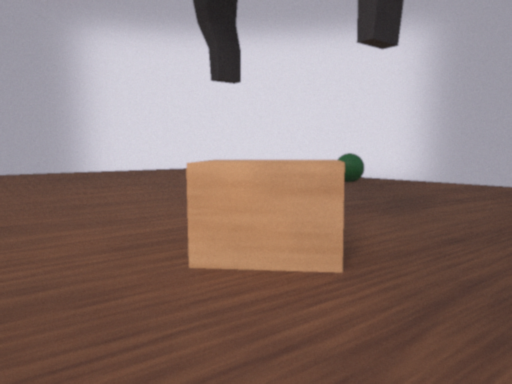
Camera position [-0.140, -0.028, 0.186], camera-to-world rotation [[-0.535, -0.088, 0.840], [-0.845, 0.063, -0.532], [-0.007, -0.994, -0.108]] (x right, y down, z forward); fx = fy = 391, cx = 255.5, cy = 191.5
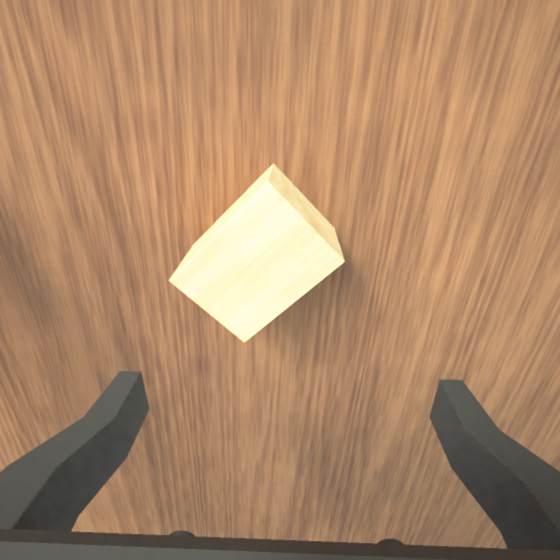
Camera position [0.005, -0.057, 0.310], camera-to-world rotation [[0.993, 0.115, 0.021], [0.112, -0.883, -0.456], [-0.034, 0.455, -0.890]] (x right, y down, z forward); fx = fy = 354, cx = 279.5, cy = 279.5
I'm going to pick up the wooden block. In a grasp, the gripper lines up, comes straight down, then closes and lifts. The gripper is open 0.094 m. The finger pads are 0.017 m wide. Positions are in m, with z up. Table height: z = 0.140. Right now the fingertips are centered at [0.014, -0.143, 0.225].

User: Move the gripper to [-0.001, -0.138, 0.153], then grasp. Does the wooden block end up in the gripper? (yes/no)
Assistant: no
